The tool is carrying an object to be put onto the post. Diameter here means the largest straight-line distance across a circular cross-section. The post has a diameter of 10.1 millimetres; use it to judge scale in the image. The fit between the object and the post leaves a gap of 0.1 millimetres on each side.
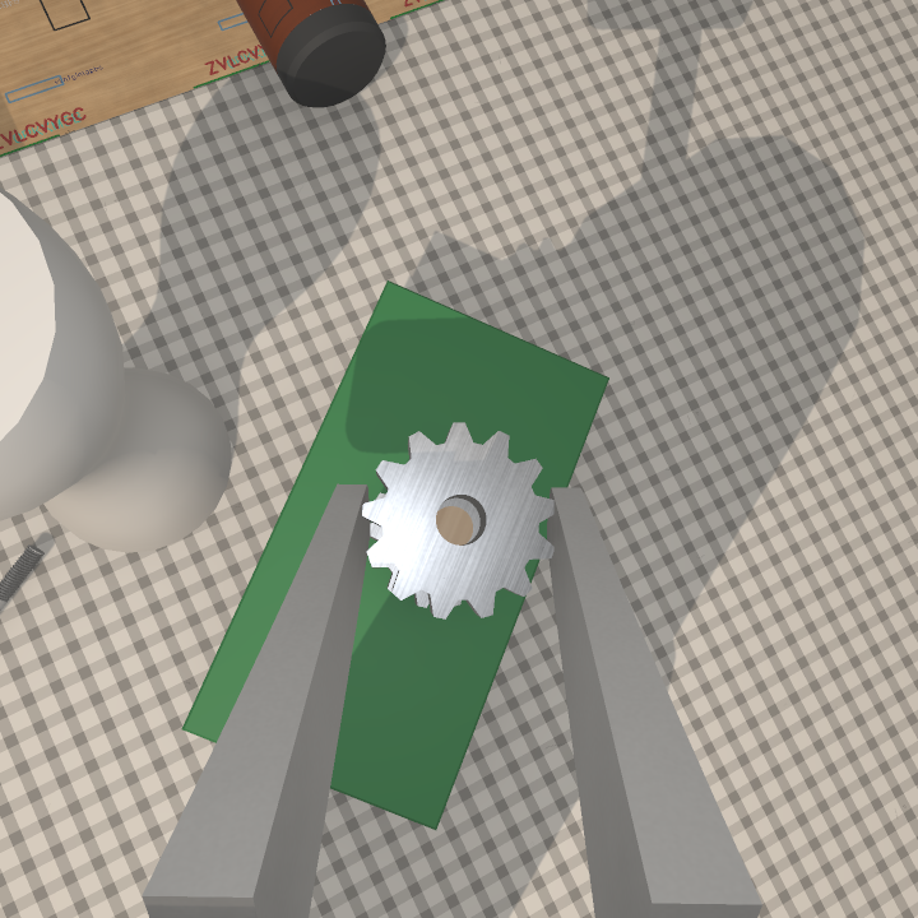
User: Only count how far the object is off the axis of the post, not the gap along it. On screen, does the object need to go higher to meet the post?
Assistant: No
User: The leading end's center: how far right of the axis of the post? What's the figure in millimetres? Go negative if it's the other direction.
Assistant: -0.1
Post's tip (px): (451, 527)
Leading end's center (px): (456, 521)
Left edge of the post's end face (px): (430, 527)
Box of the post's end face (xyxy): [430, 506, 473, 549]
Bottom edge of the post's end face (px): (451, 549)
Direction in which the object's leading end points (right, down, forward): [-0.10, 0.12, 0.99]
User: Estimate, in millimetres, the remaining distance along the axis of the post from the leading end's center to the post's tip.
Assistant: Hard to tell when looking along the axis: about 0 to 17 mm. A look from the side would help.
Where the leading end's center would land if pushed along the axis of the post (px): (451, 525)
